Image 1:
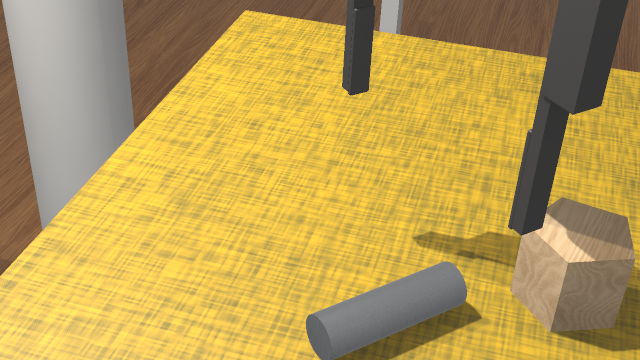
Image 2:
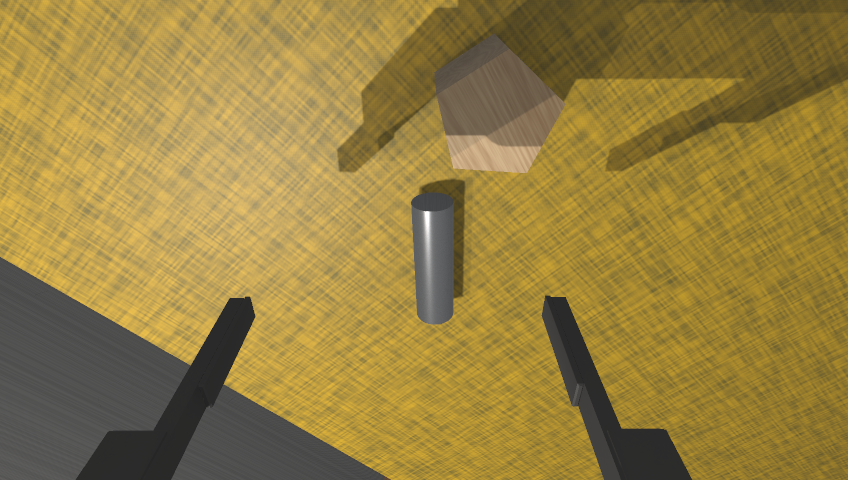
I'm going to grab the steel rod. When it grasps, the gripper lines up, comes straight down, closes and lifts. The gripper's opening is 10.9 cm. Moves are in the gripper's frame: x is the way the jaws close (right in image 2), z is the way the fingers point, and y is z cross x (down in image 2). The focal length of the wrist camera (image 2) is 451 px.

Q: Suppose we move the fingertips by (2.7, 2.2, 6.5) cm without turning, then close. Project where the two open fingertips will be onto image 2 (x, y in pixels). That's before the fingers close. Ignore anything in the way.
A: (353, 258) and (561, 257)

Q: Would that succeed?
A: Yes
